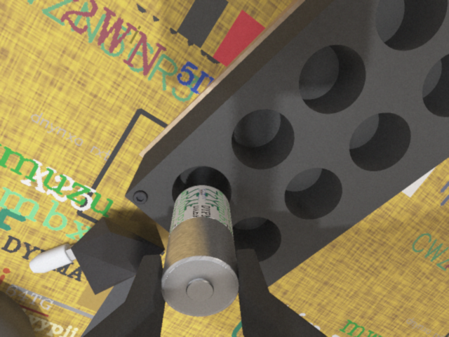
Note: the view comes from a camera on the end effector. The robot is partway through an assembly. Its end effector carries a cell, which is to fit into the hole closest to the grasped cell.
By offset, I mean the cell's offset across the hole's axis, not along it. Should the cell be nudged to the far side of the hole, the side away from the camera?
No

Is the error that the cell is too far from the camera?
Yes

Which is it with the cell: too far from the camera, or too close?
Too far from the camera, 4.9 mm.
